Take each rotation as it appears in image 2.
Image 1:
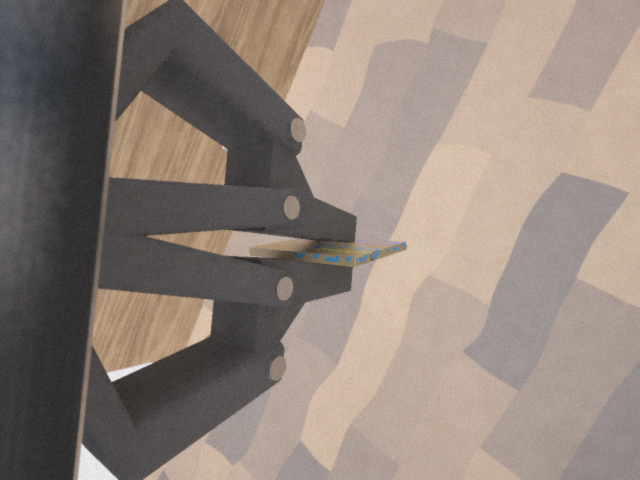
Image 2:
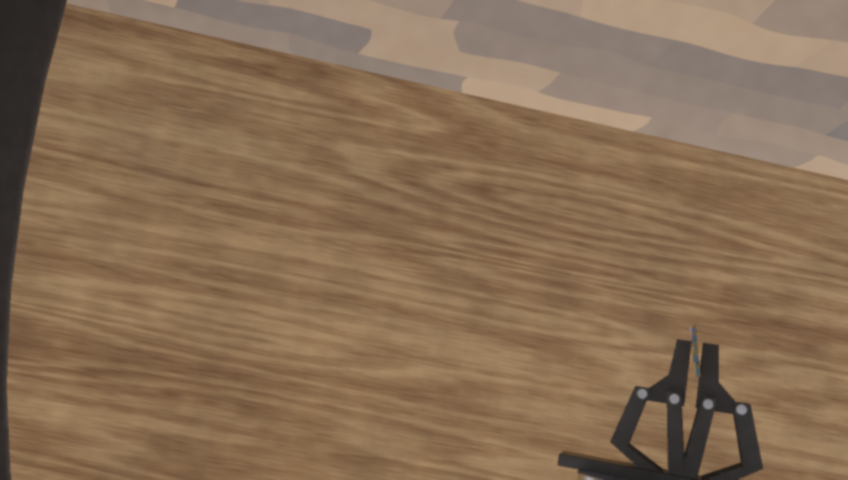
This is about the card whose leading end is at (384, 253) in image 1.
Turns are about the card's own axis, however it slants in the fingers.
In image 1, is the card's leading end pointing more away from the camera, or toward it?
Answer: toward
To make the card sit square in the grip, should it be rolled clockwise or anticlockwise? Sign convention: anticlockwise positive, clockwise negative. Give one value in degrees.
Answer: -11
